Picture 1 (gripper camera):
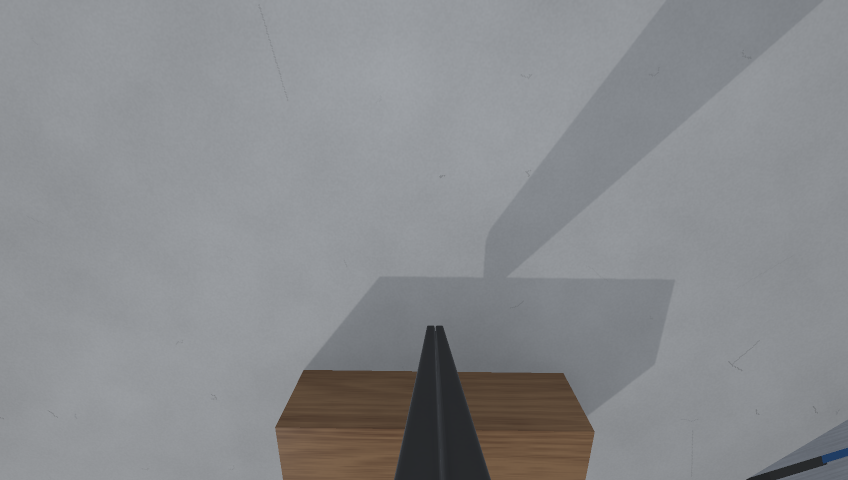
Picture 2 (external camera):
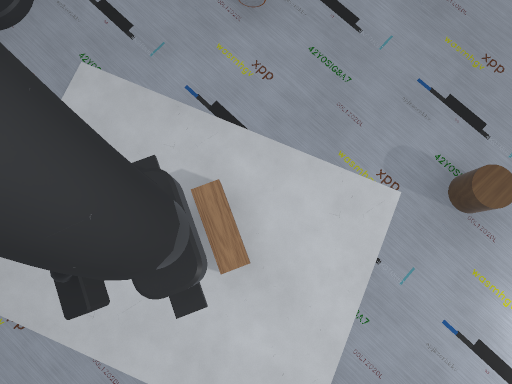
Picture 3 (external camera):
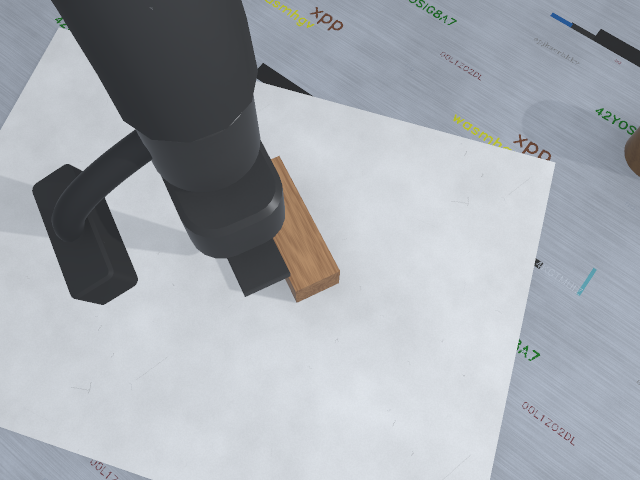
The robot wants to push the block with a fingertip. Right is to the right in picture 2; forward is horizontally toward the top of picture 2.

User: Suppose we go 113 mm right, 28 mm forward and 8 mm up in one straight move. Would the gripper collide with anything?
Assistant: Yes.
